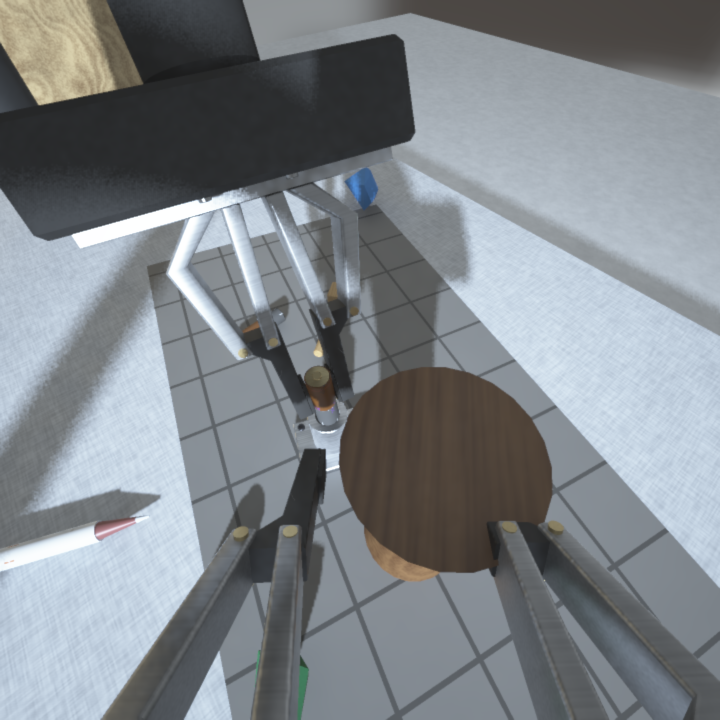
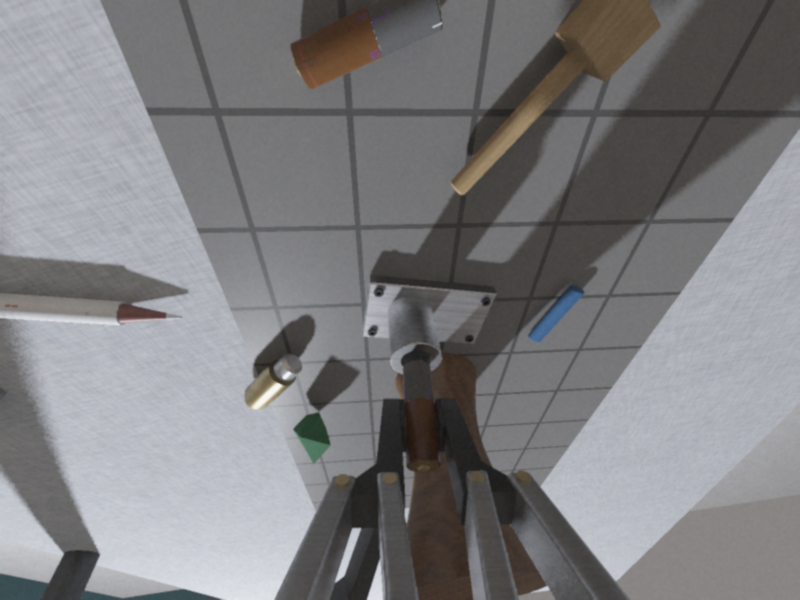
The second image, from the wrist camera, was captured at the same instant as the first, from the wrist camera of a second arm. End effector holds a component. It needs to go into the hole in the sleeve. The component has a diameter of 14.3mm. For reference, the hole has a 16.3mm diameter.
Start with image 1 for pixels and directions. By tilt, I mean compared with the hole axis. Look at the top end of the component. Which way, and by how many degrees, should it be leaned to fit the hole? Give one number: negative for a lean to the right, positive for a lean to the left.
-2°

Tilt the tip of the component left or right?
Left

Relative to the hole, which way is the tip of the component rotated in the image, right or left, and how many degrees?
Right, 2 degrees

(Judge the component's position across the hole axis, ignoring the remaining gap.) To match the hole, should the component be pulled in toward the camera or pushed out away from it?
Pushed out

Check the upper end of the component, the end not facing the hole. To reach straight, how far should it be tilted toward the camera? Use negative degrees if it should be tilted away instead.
-3°

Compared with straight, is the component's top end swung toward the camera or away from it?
The top end is swung toward the camera.

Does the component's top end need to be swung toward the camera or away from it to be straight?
The top end needs to be swung away from the camera.
